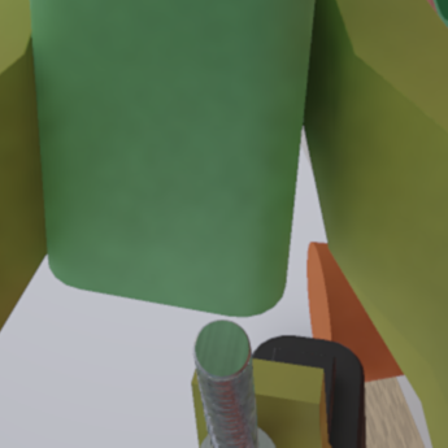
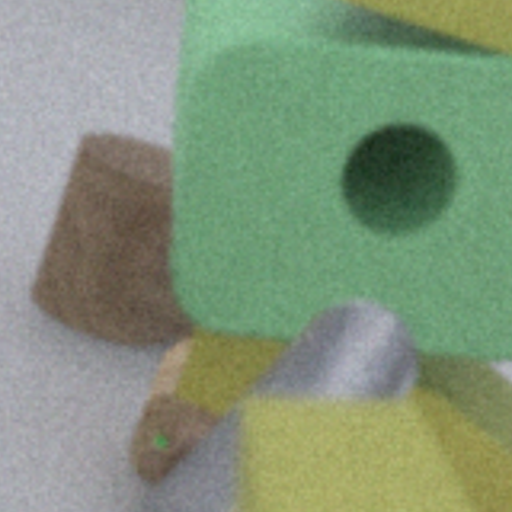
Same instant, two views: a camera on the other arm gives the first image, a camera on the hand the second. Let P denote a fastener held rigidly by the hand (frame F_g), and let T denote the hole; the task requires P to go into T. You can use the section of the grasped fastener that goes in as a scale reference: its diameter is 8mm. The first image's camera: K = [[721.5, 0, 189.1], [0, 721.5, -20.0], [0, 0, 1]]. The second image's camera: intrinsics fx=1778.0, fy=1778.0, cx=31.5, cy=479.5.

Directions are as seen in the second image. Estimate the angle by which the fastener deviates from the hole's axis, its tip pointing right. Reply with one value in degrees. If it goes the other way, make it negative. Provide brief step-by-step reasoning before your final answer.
Tip at [361, 354]
10 mm back along its center line: [323, 402]
If it were straight, that would be at [376, 403]
The difference has a component of 52.7 px left
At about 16.47 px/mm, that's 52.7 / 16.47 = 3.2 mm
Its rear end leans asin(3.2 / 10) = 19° that way, so its tip points right
=> +19
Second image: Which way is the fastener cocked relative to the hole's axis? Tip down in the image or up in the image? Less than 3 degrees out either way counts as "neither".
neither
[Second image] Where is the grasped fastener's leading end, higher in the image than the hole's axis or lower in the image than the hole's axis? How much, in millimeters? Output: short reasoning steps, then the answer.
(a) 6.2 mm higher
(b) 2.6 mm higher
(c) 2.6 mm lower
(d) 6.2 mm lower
Tip at [361, 354], hole at [399, 180]
Gap along the axis ≈ 26.5 mm
Pushed straight in, it lands at [329, 256]
Its miss has a component of 77.3 px down in the image
Scale that way ≈ 12.42 px/mm
Offset = 77.3 / 12.42 = 6.2 mm
=> d
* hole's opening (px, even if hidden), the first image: [167, 200]
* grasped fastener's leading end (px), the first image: [221, 347]
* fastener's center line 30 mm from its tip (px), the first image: [232, 429]
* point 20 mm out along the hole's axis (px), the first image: [165, 329]
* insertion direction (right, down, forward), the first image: [0.02, -0.92, -0.39]
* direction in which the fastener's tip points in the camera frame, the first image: [-0.09, -0.76, -0.65]
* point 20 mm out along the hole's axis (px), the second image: [432, 240]
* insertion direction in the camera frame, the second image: [0.08, -0.36, 0.93]
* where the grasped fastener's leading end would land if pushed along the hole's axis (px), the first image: [230, 183]
